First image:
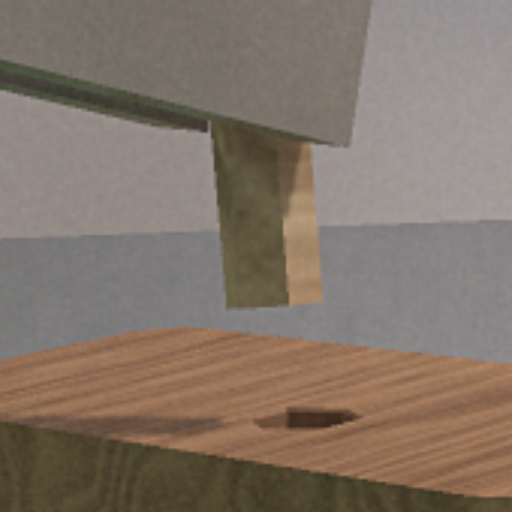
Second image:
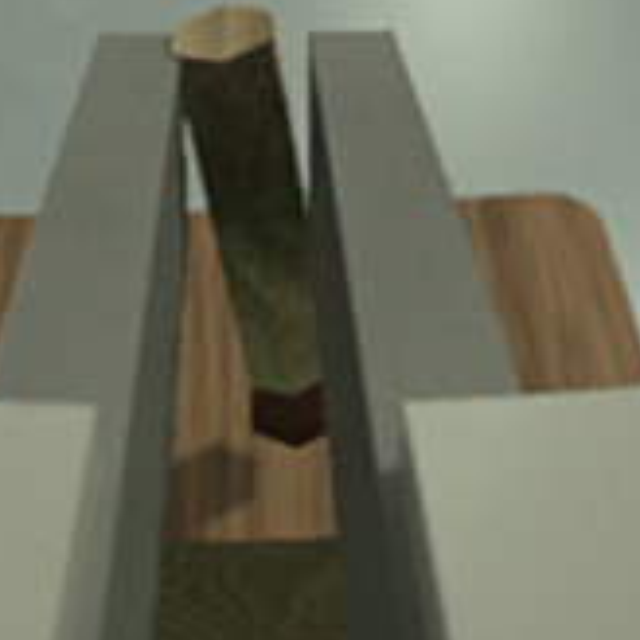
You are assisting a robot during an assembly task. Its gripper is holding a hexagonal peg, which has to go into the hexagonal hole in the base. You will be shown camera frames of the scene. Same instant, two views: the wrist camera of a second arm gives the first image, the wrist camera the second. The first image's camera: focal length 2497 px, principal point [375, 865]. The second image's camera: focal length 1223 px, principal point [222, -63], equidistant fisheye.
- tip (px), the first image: [274, 305]
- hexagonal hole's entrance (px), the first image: [304, 418]
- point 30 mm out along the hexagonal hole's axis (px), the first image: [291, 148]
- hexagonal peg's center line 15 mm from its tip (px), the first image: [263, 167]
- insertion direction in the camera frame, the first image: [0.03, 0.93, 0.37]
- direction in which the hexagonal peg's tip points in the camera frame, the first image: [0.08, 0.97, 0.24]
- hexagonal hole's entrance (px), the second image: [293, 407]
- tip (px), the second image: [291, 361]
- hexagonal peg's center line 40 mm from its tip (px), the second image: [229, 69]
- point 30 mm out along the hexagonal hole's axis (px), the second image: [288, 235]
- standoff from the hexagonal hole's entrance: 13 mm
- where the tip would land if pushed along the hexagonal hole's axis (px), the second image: [293, 431]
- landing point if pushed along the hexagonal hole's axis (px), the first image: [280, 423]

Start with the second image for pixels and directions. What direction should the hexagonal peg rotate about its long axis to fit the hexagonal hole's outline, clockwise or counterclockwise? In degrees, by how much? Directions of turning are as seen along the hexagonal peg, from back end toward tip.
0.0°

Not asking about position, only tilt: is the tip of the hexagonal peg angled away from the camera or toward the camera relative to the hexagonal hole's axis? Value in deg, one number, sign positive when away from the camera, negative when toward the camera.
-4.6

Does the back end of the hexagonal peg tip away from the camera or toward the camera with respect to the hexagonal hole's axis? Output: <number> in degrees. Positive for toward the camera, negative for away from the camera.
-4.6

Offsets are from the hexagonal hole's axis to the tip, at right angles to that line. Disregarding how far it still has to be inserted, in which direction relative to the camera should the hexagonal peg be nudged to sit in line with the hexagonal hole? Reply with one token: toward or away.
away

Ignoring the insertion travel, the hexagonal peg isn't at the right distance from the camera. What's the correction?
Move it farther from the camera.
